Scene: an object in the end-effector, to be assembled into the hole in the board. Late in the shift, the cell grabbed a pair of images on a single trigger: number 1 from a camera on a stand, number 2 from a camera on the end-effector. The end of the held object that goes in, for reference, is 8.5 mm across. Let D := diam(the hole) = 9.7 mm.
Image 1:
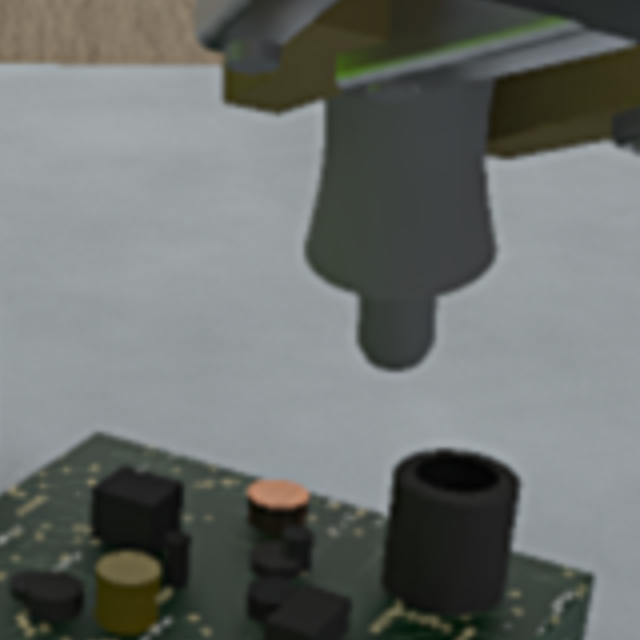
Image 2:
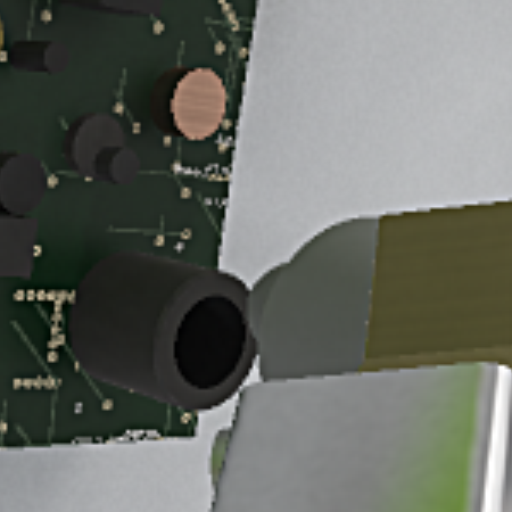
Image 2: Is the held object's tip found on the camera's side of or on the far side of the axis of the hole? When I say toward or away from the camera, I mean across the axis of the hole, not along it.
Camera's side
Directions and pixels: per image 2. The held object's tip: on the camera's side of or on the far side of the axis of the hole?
Camera's side
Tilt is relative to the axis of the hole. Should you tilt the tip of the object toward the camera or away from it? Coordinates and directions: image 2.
toward
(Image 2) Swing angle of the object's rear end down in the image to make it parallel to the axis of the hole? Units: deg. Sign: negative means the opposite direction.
-4
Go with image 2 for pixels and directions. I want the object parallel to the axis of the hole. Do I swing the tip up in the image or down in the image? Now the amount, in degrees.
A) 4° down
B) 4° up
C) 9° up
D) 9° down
A
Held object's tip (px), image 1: (395, 354)
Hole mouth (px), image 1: (457, 474)
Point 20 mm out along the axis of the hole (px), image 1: (478, 310)
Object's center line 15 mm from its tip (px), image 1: (400, 236)
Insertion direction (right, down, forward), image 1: [-0.01, 0.87, 0.50]
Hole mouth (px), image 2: (210, 342)
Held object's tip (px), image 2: (278, 304)
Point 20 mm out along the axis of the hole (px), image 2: (353, 382)
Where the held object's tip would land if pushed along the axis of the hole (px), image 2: (168, 277)
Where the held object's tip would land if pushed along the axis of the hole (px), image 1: (380, 481)
